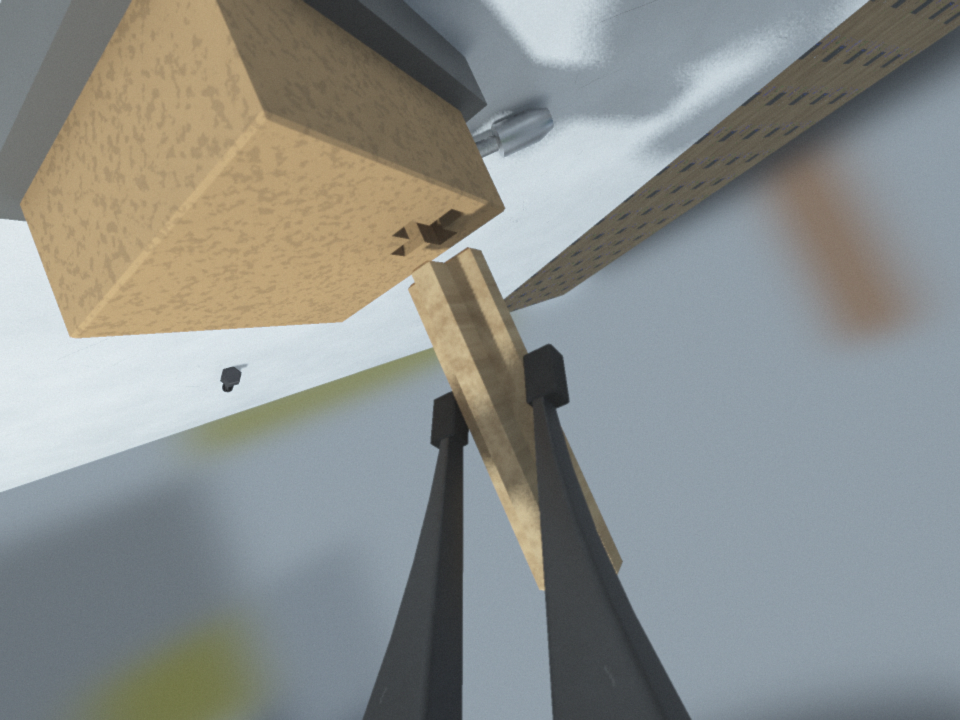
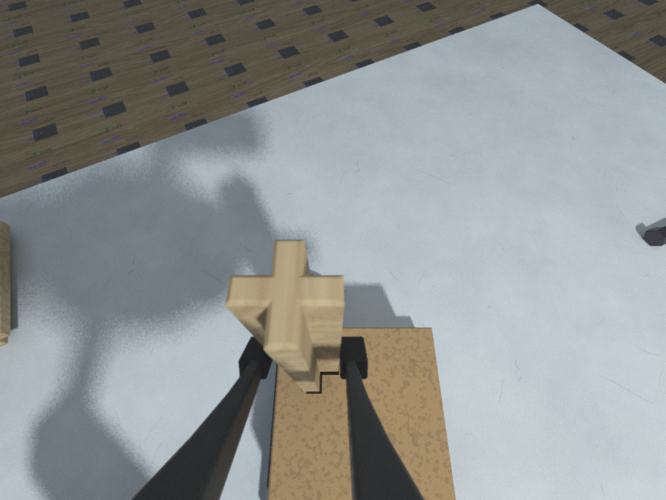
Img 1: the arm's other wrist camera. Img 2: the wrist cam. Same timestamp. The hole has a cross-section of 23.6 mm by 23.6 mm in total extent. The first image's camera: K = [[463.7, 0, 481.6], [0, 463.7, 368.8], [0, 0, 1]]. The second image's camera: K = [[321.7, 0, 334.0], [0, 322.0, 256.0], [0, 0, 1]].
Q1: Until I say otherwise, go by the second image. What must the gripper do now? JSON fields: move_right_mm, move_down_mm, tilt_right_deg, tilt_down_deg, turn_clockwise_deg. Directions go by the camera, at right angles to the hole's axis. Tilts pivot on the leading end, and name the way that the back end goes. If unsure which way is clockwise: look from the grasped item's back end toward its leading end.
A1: {"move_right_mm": 0.3, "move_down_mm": -0.2, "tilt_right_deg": 0, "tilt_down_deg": 0, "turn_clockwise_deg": 0}
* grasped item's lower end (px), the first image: [442, 267]
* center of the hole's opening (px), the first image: [426, 234]
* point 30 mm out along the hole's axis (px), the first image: [470, 330]
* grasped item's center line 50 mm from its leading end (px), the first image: [515, 431]
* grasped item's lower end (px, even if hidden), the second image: [312, 364]
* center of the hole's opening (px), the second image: [314, 367]
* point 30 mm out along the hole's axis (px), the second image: [310, 355]
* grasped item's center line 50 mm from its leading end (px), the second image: [303, 338]
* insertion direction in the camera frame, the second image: [0.00, 0.46, 0.89]
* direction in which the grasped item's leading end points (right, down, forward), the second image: [0.00, 0.46, 0.89]
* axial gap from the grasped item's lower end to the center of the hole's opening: 10.6 mm
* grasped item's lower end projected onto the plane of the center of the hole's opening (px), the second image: [314, 367]
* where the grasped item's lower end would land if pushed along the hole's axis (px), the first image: [427, 233]
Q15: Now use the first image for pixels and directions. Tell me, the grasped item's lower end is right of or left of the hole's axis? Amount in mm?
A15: right, 0.2 mm
